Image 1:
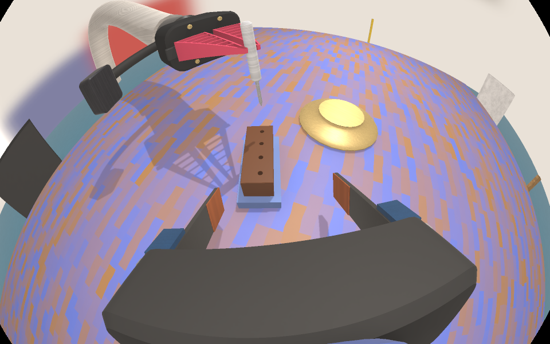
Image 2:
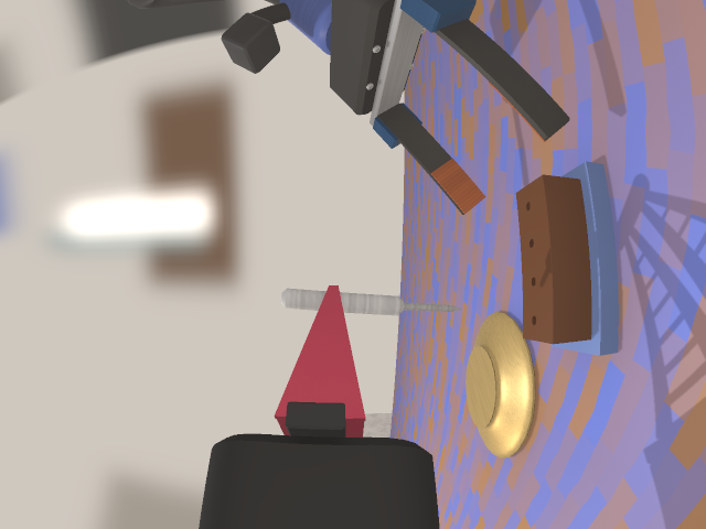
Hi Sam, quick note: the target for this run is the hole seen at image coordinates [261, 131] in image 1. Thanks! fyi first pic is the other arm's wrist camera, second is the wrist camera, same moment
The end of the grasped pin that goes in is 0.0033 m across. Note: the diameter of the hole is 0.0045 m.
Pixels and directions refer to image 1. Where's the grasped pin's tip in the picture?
[261, 105]

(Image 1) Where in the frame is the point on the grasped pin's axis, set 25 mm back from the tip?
[257, 83]

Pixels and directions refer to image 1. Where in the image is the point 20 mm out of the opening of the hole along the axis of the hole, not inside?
[260, 116]

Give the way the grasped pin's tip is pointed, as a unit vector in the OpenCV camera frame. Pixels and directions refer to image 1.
[0.11, 0.54, 0.84]

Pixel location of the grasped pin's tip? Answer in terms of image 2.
[460, 308]

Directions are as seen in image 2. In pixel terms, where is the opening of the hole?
[533, 320]

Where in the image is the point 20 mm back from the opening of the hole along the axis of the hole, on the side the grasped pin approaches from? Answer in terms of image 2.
[498, 322]

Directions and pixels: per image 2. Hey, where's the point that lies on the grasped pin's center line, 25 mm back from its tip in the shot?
[409, 306]

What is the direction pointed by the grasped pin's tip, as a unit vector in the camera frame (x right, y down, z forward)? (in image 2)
[0.99, 0.08, 0.07]

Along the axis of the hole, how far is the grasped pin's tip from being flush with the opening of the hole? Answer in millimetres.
38.2 mm

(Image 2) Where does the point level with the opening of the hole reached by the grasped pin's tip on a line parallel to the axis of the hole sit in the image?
[531, 306]

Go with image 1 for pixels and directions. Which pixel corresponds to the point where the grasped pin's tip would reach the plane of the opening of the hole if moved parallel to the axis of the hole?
[263, 135]

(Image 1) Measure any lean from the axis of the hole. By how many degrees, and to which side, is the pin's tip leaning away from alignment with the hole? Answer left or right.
5.0 degrees, right

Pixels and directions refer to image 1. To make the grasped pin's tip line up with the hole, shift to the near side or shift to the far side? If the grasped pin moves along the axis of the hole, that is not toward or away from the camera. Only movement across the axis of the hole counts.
Far side

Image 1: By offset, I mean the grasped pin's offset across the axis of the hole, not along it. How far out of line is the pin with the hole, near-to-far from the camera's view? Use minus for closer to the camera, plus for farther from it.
-7.0 mm

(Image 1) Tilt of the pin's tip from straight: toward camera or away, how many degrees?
Away, 3.5°

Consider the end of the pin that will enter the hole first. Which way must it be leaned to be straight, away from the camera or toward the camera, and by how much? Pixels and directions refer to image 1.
Toward the camera, 3.5°
